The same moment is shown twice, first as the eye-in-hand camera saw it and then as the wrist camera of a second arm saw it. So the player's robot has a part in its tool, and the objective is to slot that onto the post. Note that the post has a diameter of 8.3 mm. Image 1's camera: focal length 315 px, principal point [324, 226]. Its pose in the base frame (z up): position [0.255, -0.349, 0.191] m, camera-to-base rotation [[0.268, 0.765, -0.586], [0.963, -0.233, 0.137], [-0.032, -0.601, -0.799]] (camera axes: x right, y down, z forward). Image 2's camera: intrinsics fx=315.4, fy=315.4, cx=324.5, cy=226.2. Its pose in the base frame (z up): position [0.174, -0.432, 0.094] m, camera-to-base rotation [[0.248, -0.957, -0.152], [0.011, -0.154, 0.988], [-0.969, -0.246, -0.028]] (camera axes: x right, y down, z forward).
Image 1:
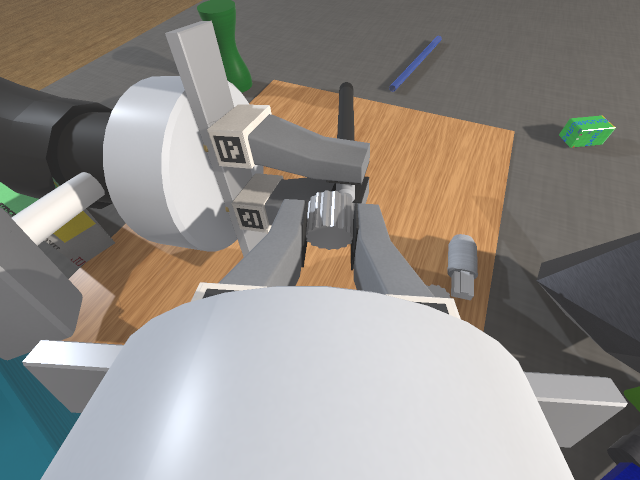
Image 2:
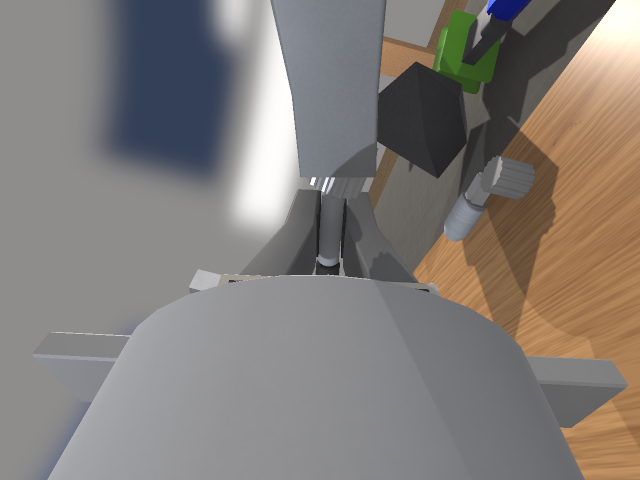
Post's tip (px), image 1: [345, 198]
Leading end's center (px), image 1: [331, 204]
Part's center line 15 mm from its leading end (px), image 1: [329, 235]
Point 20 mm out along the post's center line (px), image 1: [344, 231]
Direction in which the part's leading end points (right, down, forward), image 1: [0.05, -0.84, 0.53]
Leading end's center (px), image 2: [333, 185]
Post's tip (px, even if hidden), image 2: [333, 191]
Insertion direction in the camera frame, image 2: [-0.06, 0.89, 0.45]
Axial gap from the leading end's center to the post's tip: 4.2 mm
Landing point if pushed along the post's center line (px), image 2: [332, 197]
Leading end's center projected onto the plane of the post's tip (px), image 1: [331, 198]
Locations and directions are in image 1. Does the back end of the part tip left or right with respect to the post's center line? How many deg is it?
0°
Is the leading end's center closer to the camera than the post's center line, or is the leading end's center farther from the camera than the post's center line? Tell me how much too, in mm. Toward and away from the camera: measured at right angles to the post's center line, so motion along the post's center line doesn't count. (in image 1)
Farther, 0.1 mm
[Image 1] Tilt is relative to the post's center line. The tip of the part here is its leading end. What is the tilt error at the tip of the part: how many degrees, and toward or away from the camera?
15° toward the camera
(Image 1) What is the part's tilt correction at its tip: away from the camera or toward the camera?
The tip needs 15° away from the camera.
